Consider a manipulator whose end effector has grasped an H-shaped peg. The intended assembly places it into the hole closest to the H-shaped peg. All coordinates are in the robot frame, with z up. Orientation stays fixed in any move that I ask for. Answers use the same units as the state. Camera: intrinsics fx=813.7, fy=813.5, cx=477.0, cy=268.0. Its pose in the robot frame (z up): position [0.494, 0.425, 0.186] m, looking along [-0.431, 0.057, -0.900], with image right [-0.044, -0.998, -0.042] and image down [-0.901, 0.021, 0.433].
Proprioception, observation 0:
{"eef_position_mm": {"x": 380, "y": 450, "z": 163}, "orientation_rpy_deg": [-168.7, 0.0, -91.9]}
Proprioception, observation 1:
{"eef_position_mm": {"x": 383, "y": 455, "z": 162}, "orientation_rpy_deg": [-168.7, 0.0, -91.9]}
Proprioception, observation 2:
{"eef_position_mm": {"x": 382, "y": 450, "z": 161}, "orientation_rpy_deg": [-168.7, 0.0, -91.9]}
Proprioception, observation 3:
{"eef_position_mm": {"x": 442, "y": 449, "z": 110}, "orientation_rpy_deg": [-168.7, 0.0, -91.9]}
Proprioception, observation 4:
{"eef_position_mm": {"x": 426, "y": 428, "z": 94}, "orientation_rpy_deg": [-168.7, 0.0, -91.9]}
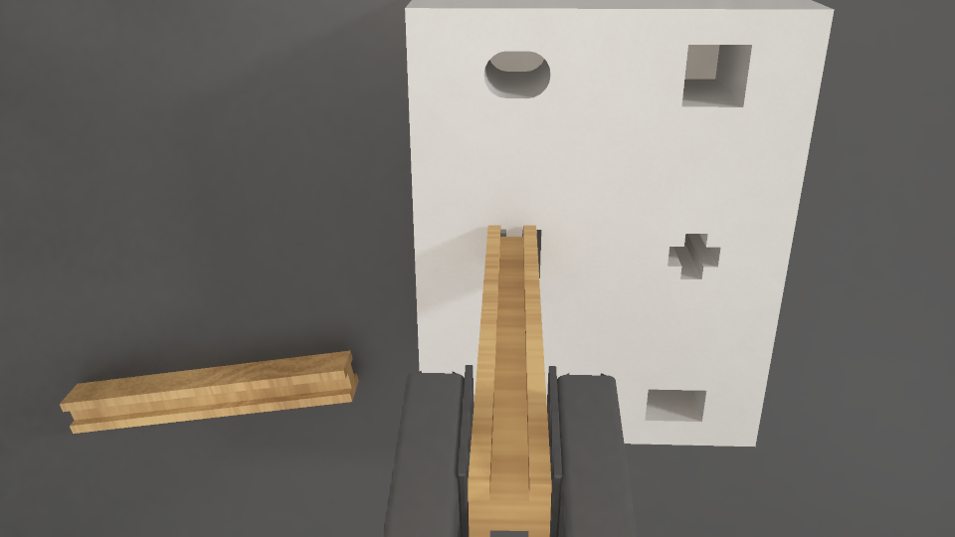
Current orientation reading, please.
[-168.7, 0.0, -91.9]
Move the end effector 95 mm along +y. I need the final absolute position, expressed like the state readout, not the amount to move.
{"x": 426, "y": 523, "z": 94}
